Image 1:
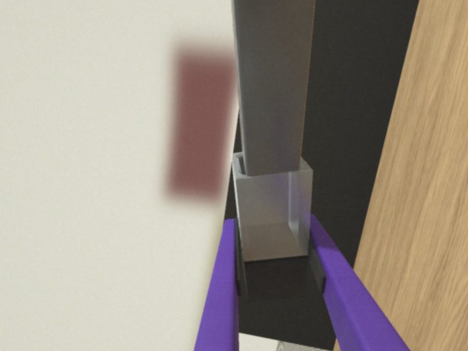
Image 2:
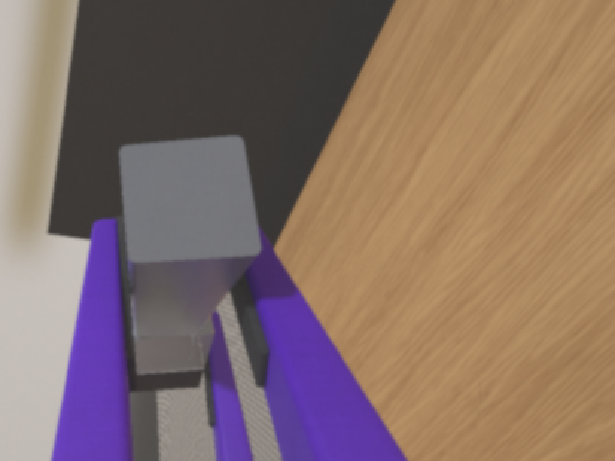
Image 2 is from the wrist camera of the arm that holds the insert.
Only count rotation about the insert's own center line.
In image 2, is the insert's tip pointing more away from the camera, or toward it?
Away

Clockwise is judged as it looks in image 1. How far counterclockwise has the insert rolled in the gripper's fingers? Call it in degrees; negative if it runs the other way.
0
